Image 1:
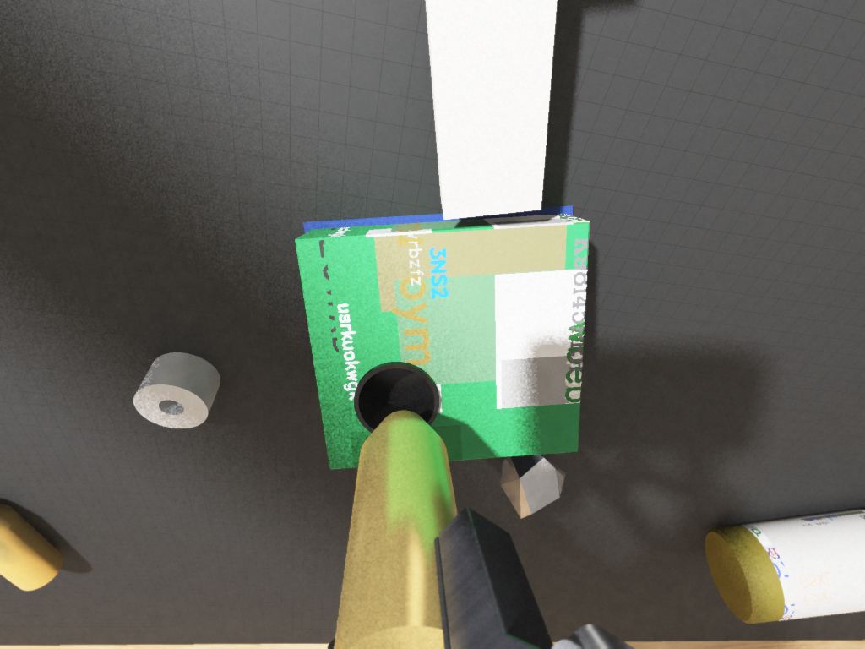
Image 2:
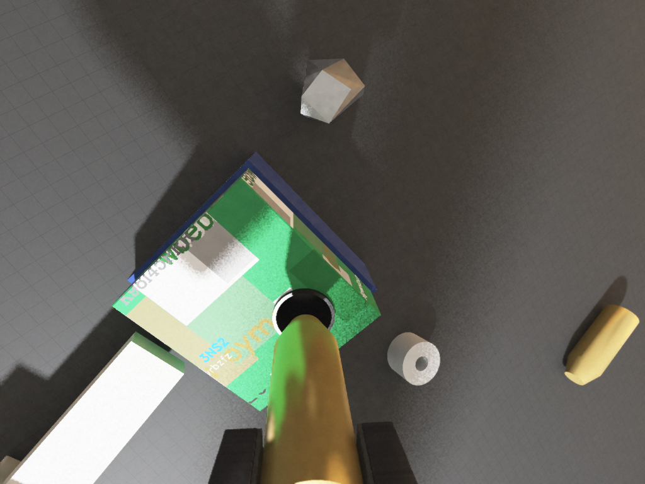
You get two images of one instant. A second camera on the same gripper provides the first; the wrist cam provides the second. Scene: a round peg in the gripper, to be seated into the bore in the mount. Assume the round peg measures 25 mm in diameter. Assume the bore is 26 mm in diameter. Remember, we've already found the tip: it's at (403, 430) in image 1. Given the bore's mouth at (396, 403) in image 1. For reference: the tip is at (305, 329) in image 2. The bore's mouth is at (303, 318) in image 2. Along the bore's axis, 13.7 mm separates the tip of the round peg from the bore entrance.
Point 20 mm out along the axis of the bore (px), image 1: (394, 435)
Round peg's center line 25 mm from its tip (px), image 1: (404, 482)
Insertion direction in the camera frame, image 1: [-0.04, -0.32, 0.95]
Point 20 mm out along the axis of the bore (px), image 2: (305, 345)
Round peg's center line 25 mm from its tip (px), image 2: (306, 369)
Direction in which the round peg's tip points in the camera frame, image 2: [-0.07, -0.33, 0.94]
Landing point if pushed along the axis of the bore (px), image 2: (304, 311)
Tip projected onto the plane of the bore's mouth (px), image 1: (404, 409)
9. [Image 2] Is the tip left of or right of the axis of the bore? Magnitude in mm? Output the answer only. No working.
0.3 mm right
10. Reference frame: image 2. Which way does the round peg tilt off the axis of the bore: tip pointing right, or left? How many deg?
0.7° right
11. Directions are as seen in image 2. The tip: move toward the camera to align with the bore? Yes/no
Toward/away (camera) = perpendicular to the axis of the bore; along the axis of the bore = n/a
No
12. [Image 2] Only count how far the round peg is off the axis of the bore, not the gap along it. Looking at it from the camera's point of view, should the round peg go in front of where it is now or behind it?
behind
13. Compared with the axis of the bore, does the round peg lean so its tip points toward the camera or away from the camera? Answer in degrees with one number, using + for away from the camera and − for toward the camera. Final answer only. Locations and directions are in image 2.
+1.8
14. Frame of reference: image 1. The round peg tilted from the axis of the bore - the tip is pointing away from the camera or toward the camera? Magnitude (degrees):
0.4° toward
